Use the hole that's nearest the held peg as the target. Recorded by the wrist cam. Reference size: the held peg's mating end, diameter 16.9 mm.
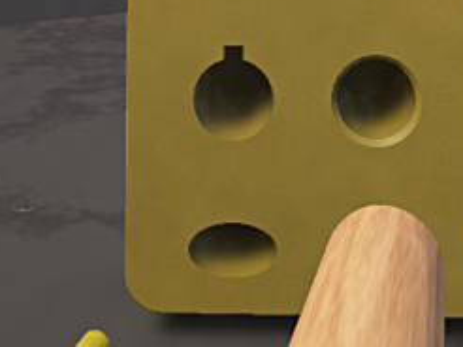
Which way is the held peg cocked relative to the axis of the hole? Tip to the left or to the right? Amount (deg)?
Right, 8°

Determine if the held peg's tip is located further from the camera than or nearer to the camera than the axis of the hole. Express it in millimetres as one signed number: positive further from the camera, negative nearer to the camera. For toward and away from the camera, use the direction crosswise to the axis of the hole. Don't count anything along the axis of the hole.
-5

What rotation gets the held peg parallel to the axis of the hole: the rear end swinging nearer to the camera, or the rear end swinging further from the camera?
Further

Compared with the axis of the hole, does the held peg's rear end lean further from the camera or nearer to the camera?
Nearer
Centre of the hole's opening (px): (376, 100)
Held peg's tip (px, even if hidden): (385, 263)
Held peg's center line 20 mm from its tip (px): (373, 326)
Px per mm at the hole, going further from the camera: 4.2
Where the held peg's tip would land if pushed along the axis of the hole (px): (349, 86)
